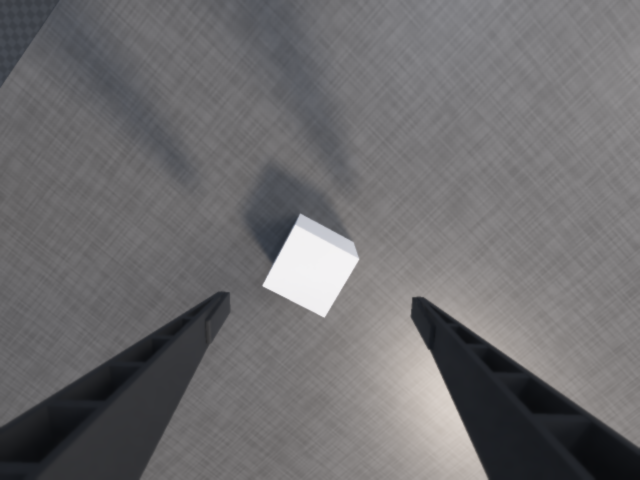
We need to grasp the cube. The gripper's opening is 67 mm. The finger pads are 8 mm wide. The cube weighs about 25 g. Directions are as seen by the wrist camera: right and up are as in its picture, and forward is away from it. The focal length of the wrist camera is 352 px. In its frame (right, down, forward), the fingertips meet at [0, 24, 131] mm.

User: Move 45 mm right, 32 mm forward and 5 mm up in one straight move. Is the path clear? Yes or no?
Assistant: No

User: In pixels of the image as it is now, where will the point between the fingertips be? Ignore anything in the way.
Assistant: [418, 279]

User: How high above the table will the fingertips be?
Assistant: 17 mm
